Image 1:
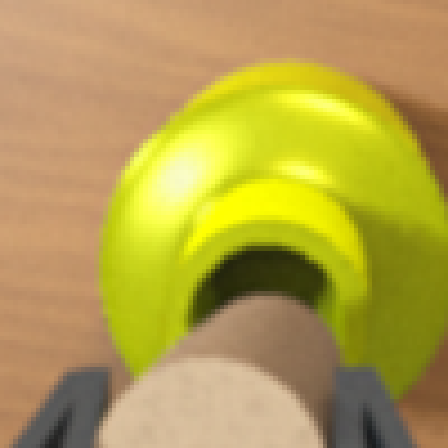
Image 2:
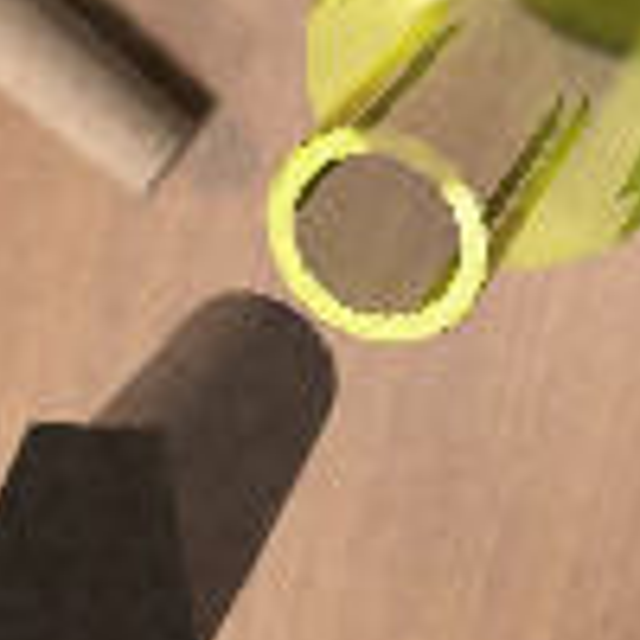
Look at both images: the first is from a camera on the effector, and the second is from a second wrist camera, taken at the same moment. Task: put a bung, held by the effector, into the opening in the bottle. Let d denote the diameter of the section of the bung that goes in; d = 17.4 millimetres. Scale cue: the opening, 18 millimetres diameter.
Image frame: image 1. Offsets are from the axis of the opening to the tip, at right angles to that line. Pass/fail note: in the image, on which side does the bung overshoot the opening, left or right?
Right
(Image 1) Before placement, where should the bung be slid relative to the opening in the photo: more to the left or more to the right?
It should be slid more to the left.
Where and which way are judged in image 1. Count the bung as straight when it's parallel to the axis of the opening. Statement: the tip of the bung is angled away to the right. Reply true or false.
true
